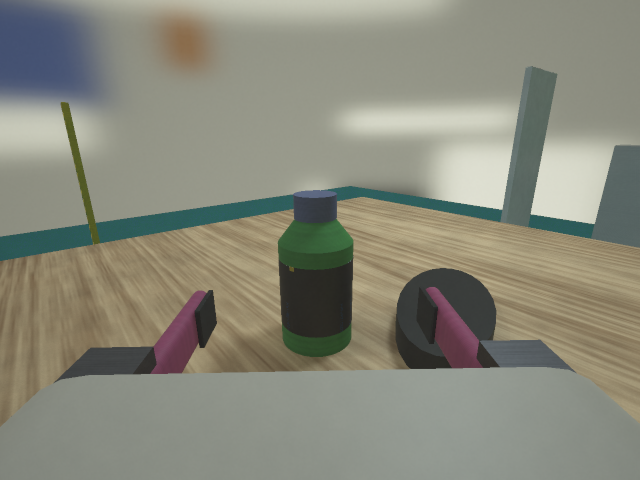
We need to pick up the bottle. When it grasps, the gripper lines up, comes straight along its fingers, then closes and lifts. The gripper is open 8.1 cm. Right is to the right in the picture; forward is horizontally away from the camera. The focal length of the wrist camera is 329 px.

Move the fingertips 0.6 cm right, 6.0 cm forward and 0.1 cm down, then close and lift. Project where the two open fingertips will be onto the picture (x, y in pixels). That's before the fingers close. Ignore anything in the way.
[258, 254] and [399, 252]

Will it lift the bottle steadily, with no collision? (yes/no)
no

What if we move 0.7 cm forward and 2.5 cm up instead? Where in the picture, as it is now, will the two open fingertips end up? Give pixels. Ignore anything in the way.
[214, 241] and [417, 238]

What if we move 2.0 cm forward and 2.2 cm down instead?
[233, 325] and [401, 322]

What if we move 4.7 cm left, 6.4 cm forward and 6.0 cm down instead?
[183, 339] and [309, 337]

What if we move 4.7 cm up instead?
[201, 188] and [428, 185]

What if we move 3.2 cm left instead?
[134, 307] and [337, 304]

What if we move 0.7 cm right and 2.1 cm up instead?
[226, 257] and [439, 254]

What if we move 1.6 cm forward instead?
[226, 287] and [407, 285]
